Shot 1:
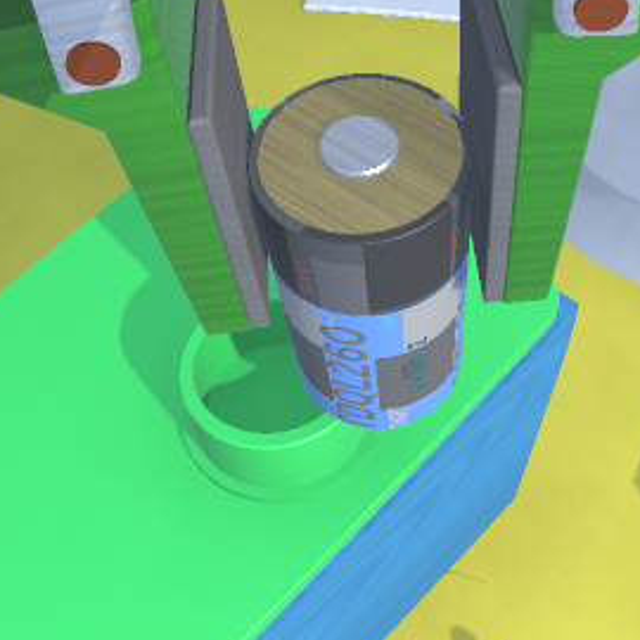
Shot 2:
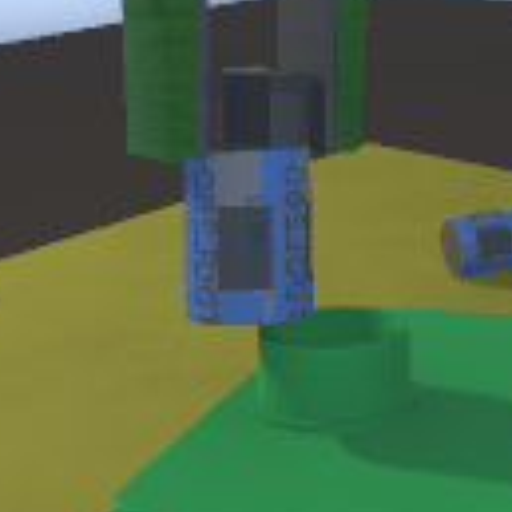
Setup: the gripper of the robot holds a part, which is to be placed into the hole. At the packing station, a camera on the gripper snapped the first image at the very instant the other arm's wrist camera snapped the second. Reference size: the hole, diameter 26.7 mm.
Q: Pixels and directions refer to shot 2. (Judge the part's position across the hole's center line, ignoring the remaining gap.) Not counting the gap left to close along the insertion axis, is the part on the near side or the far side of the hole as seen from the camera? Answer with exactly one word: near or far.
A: near

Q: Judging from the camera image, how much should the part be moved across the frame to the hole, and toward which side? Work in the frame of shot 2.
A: 17.5 mm toward the right

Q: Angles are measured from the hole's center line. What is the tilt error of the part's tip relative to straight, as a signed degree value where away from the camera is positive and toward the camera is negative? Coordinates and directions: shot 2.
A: -6.4°
